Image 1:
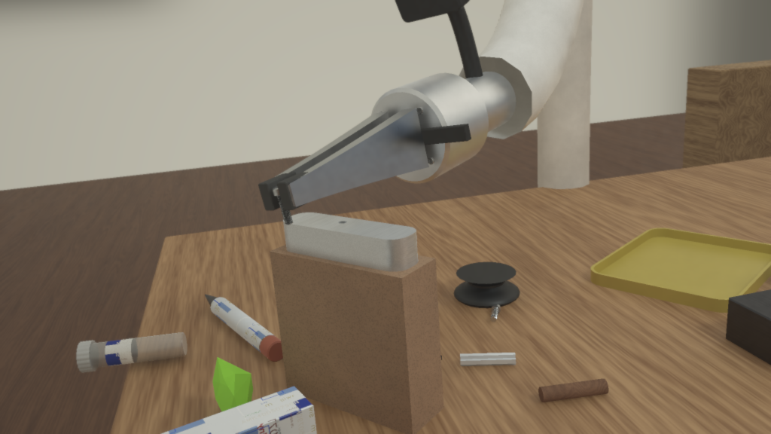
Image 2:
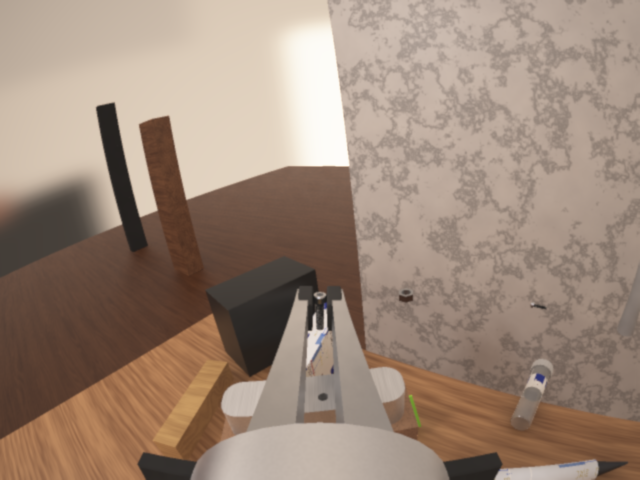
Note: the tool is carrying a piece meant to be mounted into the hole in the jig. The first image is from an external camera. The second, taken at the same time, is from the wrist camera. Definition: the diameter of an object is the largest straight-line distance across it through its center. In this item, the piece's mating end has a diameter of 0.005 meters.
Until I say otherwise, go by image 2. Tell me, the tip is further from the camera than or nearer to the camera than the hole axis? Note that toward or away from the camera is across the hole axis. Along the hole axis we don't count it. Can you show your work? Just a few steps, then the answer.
Image 2: tip at (320, 328), hole at (323, 396)
Image 1: tip at (289, 223), hole at (342, 222)
Let g be the gap along the axis, d the offset away from image 2's camera, and s the offset to the right in image 2
s ≈ 4.7 mm
In image 2 it looks 39.9 mm out along the axis: 0.68 g + 0.73 d - 0.01 s = 39.9
In image 1 it looks 2.0 mm out along the axis: 0.96 g - 0.23 d + 0.17 s = 2.0
Solving: g = 11.7 mm, d = 43.8 mm
Answer: further
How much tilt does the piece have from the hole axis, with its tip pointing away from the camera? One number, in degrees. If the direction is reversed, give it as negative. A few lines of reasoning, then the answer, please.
If it were straight, the piece would be seen about 54° from end-on
It's seen about 59° from end-on
Its top leans 59 - 54 = 5° further from the camera, so its tip points nearer to the camera
Answer: -5
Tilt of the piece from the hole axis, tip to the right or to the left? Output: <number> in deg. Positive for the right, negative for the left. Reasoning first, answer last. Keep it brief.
Tip at (320, 328)
20 mm back along its center line: (320, 298)
If it were straight, that would be at (315, 299)
The difference has a component of 4.9 px to the right
At about 1.79 px/mm, that's 4.9 / 1.79 = 2.7 mm
Its top leans asin(2.7 / 20) = 8° that way, so its tip points to the left
Answer: -8
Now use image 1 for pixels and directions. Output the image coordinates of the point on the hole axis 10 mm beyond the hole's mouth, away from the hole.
(341, 206)
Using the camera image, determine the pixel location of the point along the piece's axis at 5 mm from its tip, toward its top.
(286, 215)
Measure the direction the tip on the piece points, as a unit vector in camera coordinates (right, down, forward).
[0.22, 0.94, 0.26]
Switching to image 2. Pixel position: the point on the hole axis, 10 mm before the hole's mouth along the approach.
(320, 383)
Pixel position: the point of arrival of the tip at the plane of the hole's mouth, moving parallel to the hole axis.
(322, 343)
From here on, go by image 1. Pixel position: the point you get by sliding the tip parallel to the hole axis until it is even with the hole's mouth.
(291, 243)
